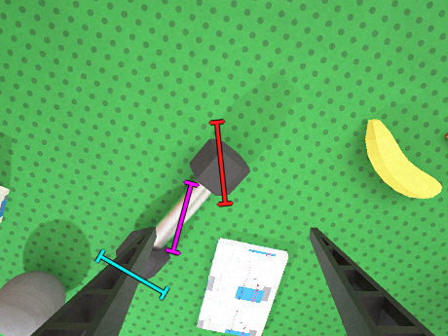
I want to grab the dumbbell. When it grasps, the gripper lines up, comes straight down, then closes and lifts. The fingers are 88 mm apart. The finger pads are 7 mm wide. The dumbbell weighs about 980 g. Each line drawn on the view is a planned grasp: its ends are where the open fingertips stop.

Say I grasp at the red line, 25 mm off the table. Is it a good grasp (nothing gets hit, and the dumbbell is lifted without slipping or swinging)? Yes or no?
No
